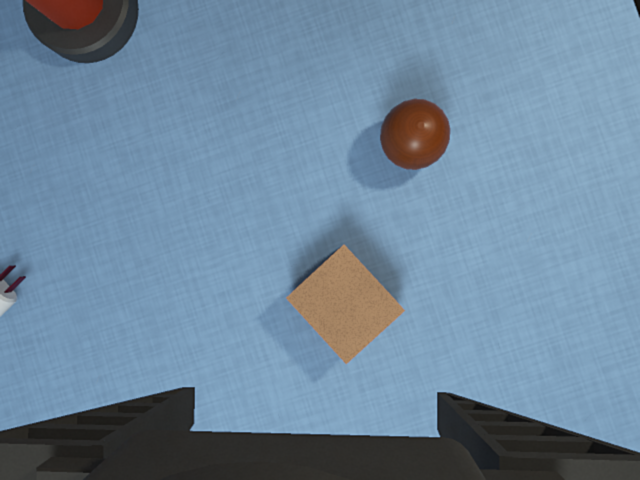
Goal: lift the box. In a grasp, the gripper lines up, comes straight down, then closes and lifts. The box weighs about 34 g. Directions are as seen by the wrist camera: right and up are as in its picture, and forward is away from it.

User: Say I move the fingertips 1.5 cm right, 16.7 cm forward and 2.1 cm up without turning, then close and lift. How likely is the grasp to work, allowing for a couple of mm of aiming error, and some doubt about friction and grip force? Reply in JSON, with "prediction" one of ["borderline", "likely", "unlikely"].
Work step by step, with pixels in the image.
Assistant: Open fingertips: [278, 294] and [397, 295]
Their height above the table: 2.7 cm
Way in: a finger hits the box at [398, 306].
Answer: {"prediction": "unlikely"}
